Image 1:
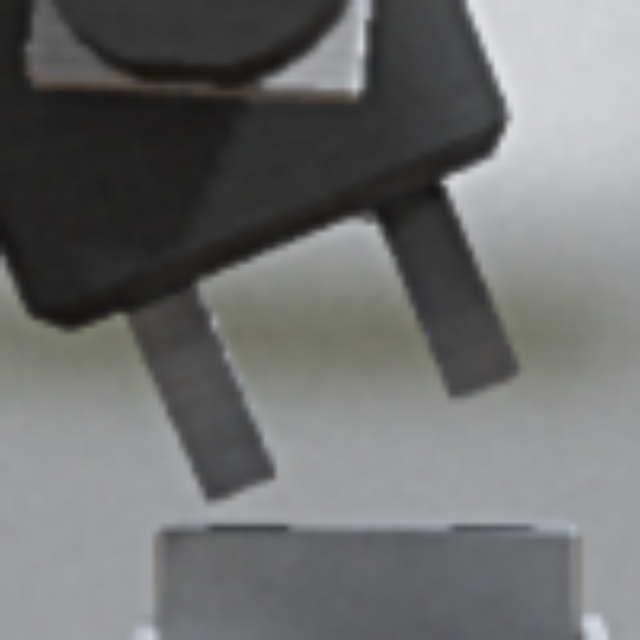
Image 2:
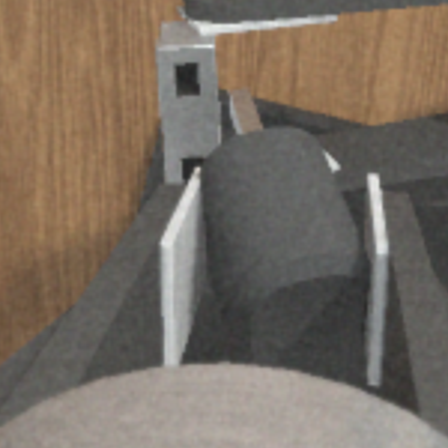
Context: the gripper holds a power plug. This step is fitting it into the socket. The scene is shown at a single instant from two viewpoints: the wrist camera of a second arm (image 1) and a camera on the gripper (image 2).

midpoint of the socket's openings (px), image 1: (372, 525)
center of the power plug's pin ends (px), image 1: (365, 437)
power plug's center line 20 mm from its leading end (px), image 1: (272, 217)
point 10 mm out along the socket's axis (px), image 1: (372, 414)
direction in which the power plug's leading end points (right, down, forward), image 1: [0.38, 0.91, 0.14]
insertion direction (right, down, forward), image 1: [0.00, 1.00, -0.02]
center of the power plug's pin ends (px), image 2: (240, 137)
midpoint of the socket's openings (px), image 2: (190, 126)
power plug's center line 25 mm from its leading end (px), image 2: (269, 225)
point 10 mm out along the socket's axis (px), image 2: (189, 144)
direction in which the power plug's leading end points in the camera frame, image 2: [-0.30, -0.65, 0.70]
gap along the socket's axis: 8.0 mm
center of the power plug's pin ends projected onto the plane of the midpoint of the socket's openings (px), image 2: (239, 124)
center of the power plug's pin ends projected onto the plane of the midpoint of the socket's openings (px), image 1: (365, 532)
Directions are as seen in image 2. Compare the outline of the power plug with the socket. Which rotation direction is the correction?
Clockwise
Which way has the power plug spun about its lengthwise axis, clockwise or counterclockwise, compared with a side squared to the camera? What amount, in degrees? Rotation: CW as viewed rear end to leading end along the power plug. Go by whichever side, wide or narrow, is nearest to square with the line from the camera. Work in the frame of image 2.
10 degrees clockwise
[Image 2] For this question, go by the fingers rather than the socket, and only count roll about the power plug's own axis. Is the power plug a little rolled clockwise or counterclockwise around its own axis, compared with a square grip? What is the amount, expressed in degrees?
0 degrees
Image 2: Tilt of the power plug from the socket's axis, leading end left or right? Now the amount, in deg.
10 degrees left
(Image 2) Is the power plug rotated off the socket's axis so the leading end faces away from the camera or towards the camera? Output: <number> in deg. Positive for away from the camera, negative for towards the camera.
-22
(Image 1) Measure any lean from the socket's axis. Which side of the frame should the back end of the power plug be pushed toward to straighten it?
Right
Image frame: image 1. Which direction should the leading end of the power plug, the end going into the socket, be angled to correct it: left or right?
left
